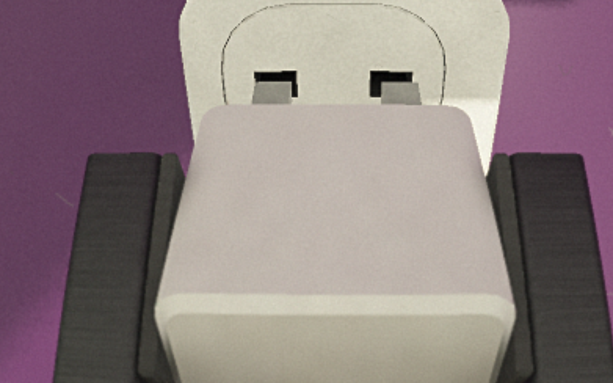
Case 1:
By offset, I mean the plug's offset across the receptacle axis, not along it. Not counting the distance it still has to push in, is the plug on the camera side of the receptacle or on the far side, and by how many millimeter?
On the camera side, 5.4 mm.
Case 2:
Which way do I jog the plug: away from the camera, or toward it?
away
